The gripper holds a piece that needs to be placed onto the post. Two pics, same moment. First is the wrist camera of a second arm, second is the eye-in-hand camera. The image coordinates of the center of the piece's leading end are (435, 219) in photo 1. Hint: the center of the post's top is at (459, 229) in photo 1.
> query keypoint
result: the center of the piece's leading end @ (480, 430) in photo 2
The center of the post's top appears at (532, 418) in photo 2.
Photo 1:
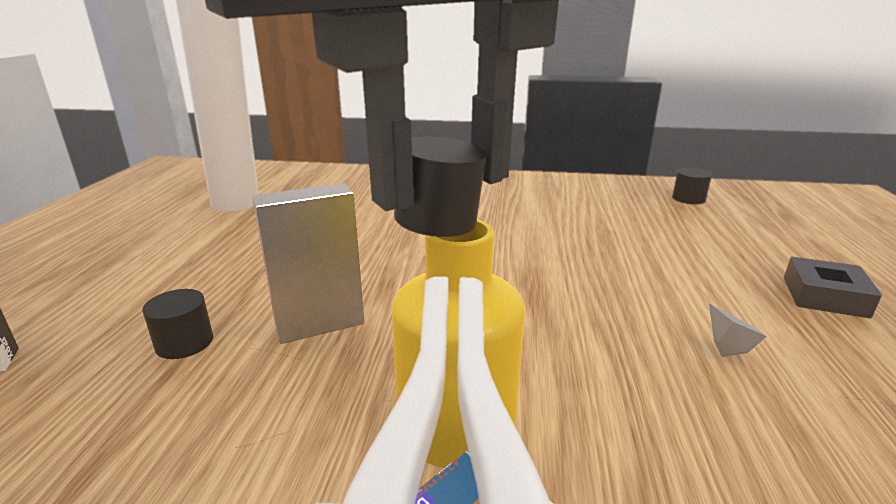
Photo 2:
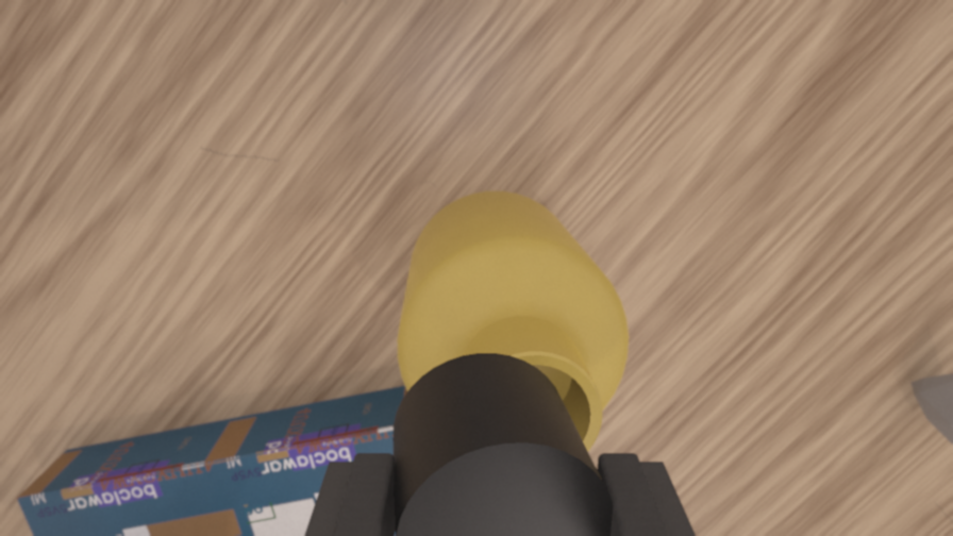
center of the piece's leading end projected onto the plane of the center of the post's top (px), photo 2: (478, 413)
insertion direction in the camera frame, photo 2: [-0.04, -0.28, 0.96]
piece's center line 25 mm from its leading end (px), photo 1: (442, 149)
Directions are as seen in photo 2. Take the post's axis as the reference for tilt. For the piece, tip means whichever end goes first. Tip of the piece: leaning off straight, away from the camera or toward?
Toward
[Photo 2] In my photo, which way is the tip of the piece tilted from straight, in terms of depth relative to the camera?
Toward the camera
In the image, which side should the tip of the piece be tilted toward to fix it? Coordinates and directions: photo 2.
Right
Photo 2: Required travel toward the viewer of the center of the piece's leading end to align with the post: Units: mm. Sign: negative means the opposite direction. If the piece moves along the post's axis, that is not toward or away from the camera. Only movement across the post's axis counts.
-2.9
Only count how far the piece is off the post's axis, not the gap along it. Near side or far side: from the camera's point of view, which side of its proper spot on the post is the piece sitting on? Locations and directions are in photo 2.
Near side
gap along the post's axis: 5.9 mm
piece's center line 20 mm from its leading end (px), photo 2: (500, 510)
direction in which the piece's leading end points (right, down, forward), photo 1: [-0.11, 0.89, 0.45]
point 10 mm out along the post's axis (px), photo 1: (459, 204)
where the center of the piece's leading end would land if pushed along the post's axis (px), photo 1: (435, 234)
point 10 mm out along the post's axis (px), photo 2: (540, 448)
